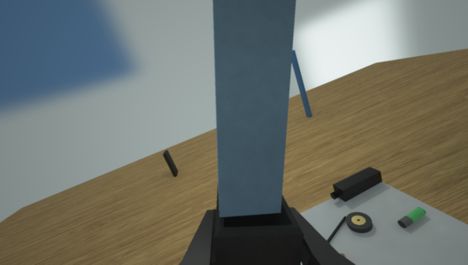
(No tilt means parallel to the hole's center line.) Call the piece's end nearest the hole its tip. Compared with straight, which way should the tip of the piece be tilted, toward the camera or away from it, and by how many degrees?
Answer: Toward the camera, 2.2°
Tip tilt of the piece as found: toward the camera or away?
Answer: As found, the tip is tilted 2.2° away from the camera.
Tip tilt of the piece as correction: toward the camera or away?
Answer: As correction, the tip should be tilted 2.2° toward the camera.
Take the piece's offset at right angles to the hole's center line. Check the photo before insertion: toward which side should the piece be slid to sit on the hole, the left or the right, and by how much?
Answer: The right, 4.1 mm
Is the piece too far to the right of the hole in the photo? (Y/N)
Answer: N
